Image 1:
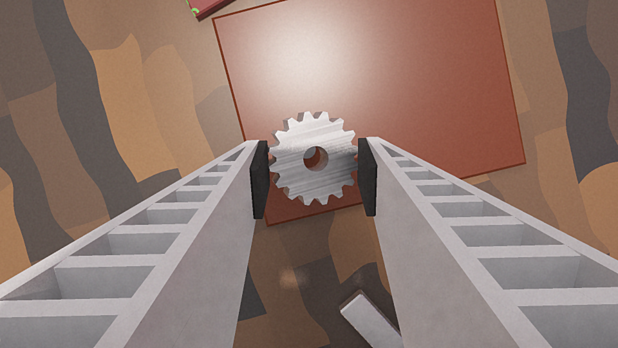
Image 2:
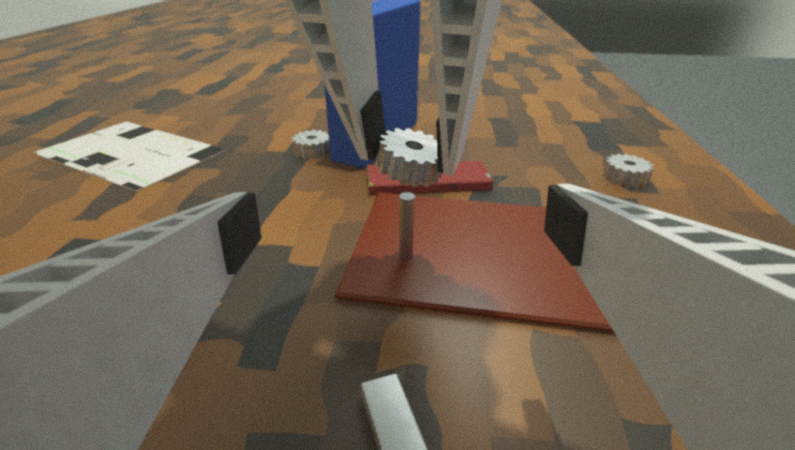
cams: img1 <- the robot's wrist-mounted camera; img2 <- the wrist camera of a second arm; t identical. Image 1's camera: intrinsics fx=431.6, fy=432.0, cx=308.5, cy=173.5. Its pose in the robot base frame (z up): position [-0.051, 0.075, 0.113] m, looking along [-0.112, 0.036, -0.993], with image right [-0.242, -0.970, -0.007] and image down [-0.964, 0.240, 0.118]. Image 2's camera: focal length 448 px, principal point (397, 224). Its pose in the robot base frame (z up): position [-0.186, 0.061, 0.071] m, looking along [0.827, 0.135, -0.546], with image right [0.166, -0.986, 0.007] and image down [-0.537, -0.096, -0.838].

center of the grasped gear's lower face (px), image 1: (308, 155)
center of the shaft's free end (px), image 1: (306, 149)
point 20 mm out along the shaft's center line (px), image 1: (305, 154)
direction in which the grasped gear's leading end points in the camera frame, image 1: [-0.19, -0.12, 0.97]
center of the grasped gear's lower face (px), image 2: (408, 168)
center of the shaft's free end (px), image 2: (407, 196)
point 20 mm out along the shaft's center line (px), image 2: (408, 139)
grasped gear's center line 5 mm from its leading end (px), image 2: (412, 154)
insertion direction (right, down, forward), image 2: [-0.01, 0.84, 0.55]
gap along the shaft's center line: 11 mm
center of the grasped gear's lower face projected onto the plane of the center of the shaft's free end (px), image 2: (408, 197)
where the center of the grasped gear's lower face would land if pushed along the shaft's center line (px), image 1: (309, 152)

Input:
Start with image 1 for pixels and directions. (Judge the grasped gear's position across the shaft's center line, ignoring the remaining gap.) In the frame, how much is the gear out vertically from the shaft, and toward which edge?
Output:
1 mm, toward the bottom edge

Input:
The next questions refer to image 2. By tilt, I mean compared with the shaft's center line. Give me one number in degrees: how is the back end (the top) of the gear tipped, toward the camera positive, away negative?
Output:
+4.7°

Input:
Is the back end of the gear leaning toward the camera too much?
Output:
Yes
